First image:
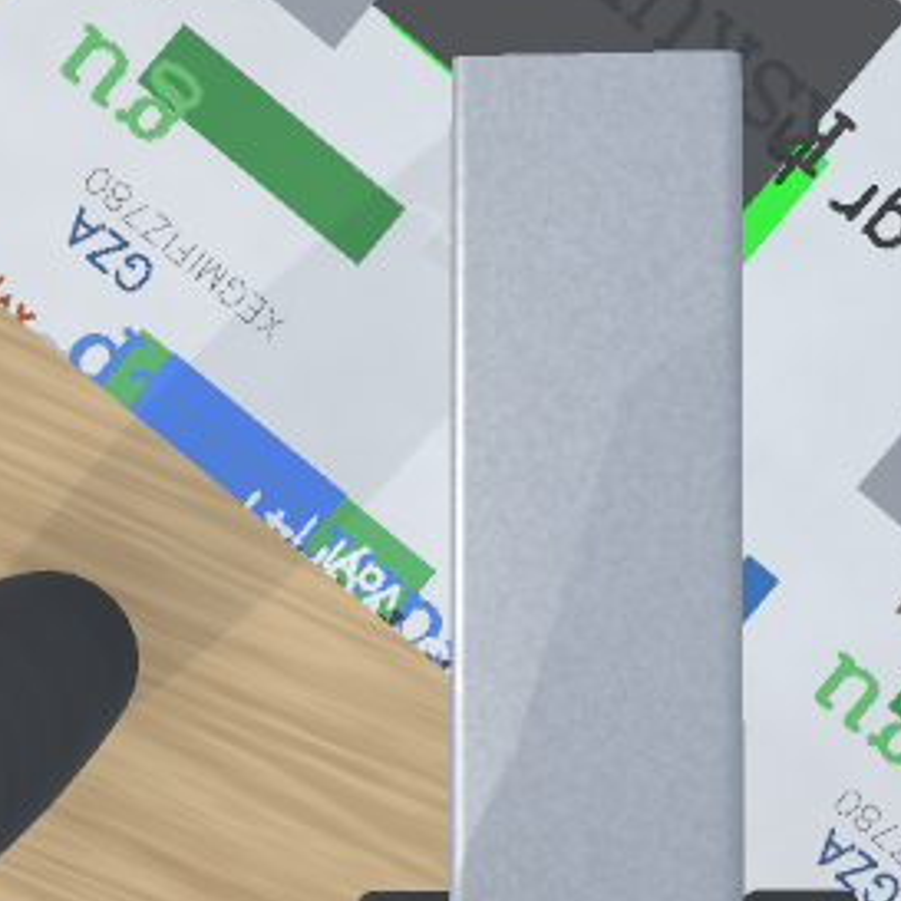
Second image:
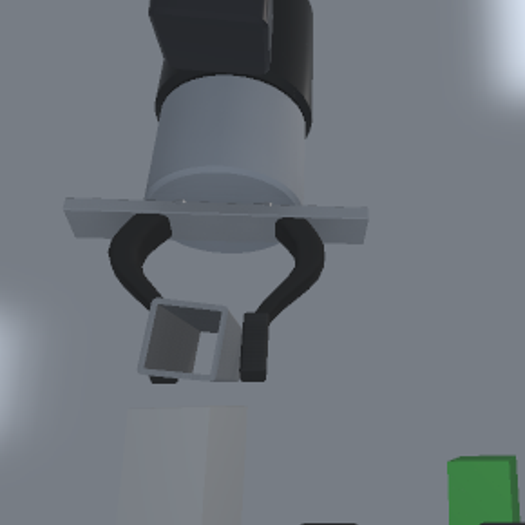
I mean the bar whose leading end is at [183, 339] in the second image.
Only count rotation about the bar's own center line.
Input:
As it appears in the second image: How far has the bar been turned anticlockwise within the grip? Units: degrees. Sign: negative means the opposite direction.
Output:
-7

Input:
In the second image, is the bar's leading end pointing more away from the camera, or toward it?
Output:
Toward

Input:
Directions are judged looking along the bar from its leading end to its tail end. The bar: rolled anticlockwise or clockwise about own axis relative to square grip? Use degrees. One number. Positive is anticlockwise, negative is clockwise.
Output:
-7
